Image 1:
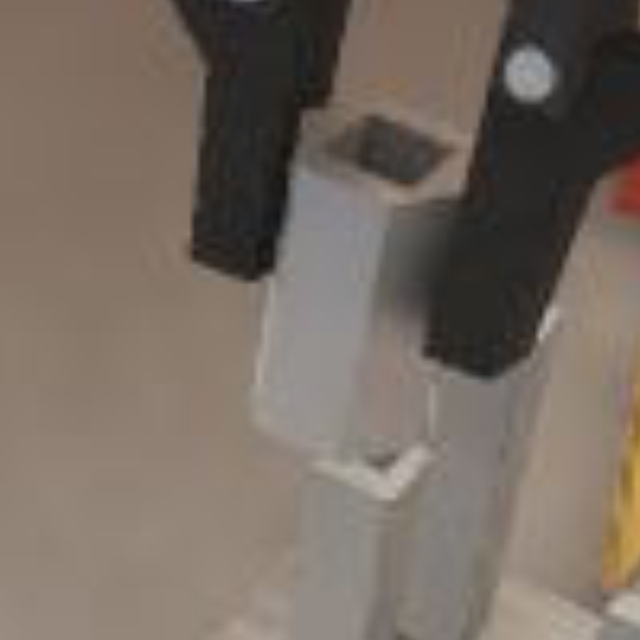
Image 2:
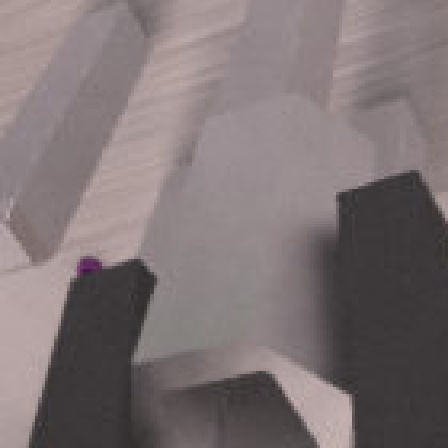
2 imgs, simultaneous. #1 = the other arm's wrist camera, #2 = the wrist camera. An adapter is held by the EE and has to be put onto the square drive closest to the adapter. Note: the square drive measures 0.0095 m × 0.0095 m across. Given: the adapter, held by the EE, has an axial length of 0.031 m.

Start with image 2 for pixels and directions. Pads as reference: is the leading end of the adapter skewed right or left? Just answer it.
right
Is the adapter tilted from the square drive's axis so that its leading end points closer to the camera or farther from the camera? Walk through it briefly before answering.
Leading end at (286, 168)
30 mm back along its center line: (241, 410)
If it were straight, that would be at (237, 394)
The difference has a component of 15.0 px farther from the camera
At about 8.99 px/mm, that's 15.0 / 8.99 = 1.7 mm
Its back end leans asin(1.7 / 30) = 3° that way, so its leading end points closer to the camera
Answer: closer
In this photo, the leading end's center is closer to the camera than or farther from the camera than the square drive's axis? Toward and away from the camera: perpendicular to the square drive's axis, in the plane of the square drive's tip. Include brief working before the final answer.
Image 2: leading end at (286, 168), square drive at (255, 169)
Image 1: leading end at (335, 408), square drive at (374, 446)
Let g be the gap along the axis, d the offset away from image 2's camera, and s the offset to the right in image 2
s ≈ 3.0 mm
In image 2 it looks -0.9 mm out along the axis: 0.6 g + 0.8 d - 0.02 s = -0.9
In image 1 it looks -4.7 mm across the axis (right is positive): 0.86 d - 0.51 s = -4.7
Solving: g = 3.5 mm, d = -3.7 mm
Answer: closer
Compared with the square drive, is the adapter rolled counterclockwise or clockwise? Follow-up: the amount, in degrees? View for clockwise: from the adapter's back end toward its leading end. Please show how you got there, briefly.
Across its leading end, its midline runs from (206, 191) to (370, 143)
Matched to the square drive, that would run from (206, 191) to (370, 143)
So it's rolled about 0°
Answer: 0 degrees
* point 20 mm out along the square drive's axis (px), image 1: (402, 293)
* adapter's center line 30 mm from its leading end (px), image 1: (387, 160)
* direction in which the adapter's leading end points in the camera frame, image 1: [-0.12, 0.78, 0.61]
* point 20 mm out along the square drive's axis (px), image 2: (222, 299)
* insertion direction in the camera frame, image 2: [0.13, -0.50, 0.86]
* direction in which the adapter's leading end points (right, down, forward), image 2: [0.12, -0.55, 0.83]
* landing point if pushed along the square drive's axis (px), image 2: (290, 148)
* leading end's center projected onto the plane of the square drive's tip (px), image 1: (330, 434)
